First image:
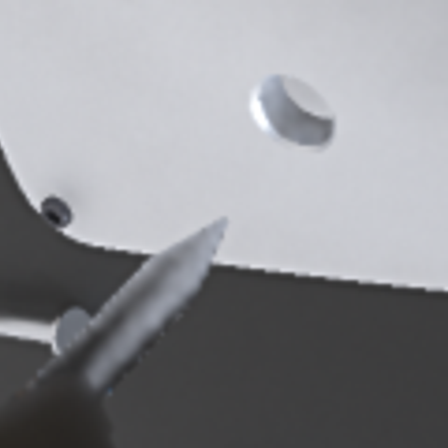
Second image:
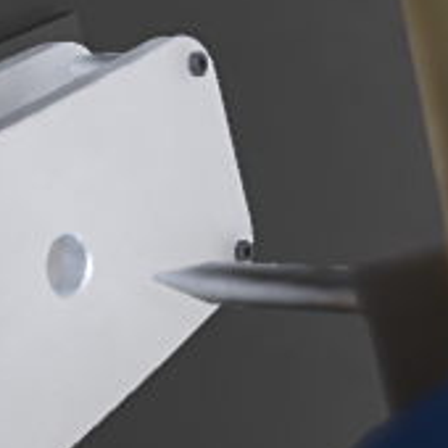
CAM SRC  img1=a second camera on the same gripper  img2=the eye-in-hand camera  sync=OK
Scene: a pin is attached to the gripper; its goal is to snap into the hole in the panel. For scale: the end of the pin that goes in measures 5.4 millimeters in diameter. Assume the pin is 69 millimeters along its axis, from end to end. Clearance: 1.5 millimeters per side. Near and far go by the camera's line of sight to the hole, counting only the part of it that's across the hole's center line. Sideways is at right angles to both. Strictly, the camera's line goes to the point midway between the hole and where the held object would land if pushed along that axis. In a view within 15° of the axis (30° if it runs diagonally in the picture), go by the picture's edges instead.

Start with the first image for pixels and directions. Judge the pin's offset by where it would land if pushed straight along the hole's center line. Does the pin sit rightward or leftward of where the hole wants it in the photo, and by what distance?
Rightward, 1 mm
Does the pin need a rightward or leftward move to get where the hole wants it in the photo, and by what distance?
Leftward, 1 mm
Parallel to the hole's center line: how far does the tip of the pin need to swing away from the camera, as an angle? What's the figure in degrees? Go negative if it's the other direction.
0.1
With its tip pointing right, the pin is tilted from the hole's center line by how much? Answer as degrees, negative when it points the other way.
1.7
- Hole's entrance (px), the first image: (293, 114)
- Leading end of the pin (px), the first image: (225, 220)
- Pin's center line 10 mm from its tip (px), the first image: (158, 294)
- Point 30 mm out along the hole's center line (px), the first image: (108, 335)
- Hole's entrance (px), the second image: (69, 265)
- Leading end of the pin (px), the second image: (154, 276)
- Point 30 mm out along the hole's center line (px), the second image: (272, 283)
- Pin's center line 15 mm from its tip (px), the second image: (264, 286)
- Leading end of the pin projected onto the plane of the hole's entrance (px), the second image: (63, 266)
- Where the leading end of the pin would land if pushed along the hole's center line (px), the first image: (305, 118)
